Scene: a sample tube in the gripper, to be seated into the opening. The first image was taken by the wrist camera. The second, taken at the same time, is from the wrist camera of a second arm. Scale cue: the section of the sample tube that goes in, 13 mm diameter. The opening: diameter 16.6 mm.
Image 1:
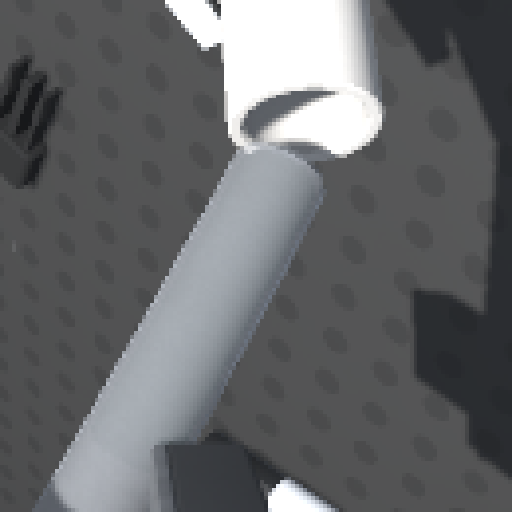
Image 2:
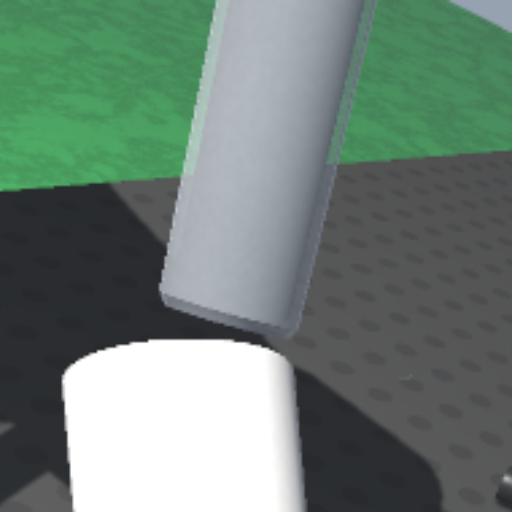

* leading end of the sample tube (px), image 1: [282, 169]
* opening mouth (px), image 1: [306, 125]
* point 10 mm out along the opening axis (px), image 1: [312, 190]
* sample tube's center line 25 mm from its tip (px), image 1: [201, 320]
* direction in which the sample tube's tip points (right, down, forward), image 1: [0.49, -0.79, 0.38]
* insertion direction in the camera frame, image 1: [0.02, -0.89, 0.46]
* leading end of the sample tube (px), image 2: [227, 321]
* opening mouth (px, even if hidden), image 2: [179, 374]
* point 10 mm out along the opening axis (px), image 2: [170, 267]
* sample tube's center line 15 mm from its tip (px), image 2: [264, 149]
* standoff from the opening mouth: 4.7 mm
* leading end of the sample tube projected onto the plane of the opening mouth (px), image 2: [231, 371]
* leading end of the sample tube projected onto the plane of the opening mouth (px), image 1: [280, 139]
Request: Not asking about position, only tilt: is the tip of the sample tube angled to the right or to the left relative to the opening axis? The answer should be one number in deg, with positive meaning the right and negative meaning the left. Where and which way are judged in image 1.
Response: 28
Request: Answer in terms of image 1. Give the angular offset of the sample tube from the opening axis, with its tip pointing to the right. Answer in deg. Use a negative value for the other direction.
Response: 28
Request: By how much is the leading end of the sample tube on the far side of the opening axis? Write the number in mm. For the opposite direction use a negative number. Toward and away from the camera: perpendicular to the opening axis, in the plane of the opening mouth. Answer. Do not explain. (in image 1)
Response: 3.1
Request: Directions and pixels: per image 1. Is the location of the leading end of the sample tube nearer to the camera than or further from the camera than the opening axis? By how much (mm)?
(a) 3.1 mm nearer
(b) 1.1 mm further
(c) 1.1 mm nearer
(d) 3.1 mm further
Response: d
